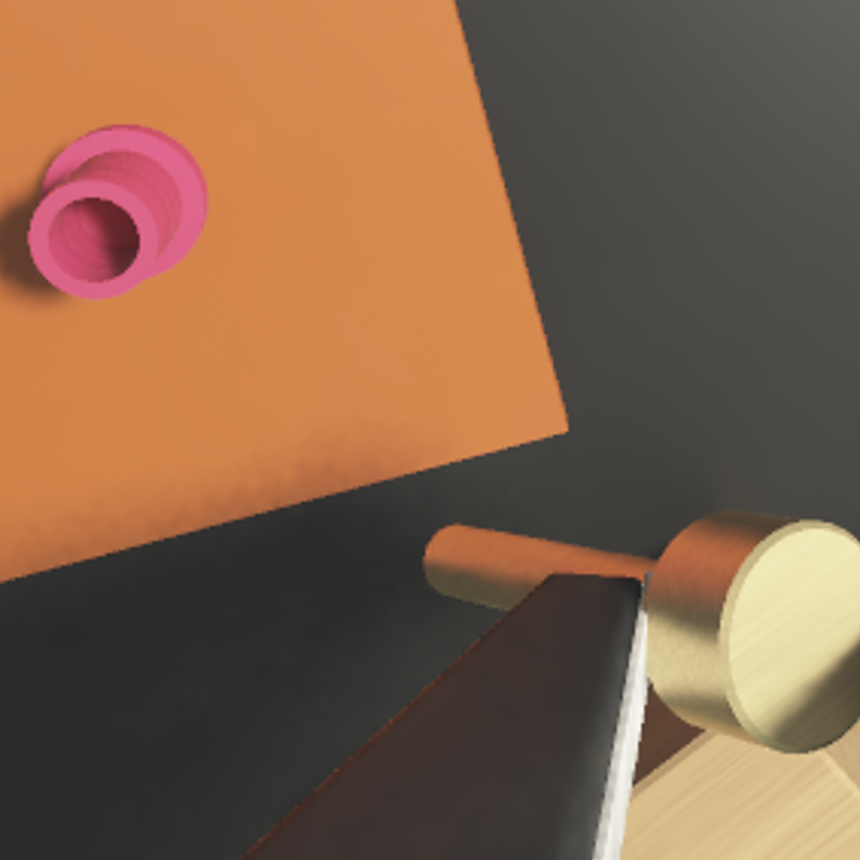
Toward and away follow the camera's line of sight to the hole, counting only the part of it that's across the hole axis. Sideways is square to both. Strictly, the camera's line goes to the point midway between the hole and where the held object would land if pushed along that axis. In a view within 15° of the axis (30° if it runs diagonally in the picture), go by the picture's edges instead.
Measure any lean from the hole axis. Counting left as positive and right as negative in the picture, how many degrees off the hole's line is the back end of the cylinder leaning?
-22°
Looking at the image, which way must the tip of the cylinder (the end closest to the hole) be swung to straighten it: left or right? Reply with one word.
right
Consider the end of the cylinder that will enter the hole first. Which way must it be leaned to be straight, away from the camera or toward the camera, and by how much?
Toward the camera, 29°
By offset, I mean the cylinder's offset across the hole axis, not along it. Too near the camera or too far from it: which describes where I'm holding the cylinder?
Too far from it.
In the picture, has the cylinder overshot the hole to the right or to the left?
It has overshot to the right.
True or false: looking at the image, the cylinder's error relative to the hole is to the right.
True
